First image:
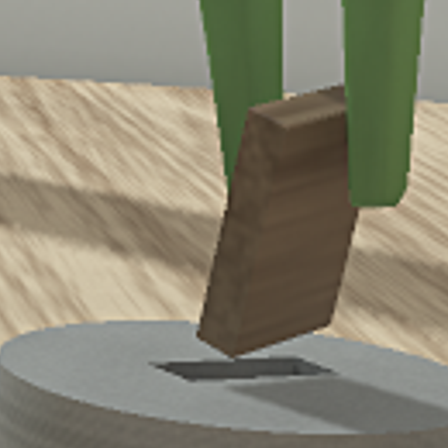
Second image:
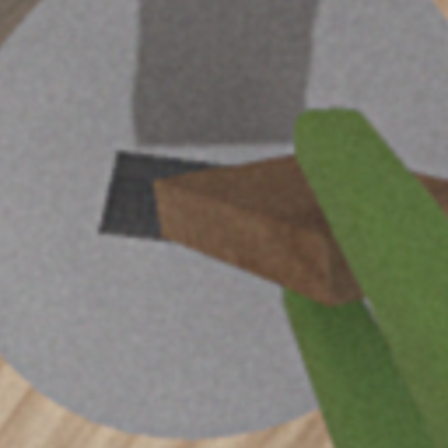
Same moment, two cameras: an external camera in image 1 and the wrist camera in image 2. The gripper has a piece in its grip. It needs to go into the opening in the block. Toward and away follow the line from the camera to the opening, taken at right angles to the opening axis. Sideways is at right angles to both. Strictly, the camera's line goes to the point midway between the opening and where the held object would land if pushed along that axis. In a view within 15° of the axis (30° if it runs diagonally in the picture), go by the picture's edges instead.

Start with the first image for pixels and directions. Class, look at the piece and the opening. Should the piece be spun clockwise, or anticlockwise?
clockwise
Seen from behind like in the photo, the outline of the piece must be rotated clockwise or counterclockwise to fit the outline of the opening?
clockwise
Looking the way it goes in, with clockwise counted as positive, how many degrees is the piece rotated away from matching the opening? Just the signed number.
-16.3
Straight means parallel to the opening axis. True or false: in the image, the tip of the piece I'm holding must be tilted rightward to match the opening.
True
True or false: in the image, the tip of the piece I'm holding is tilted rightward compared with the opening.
False
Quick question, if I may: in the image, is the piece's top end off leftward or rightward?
It is off 7.1° rightward.
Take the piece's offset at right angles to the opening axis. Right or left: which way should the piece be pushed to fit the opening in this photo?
It should be pushed to the left.
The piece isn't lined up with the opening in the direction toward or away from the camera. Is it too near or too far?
Too near
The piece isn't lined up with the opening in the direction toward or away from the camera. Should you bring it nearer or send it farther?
Farther
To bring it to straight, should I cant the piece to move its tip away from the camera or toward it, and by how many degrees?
Tip toward the camera, 14.6°
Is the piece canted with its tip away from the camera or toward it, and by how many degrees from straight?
Tip away from the camera, 14.6°
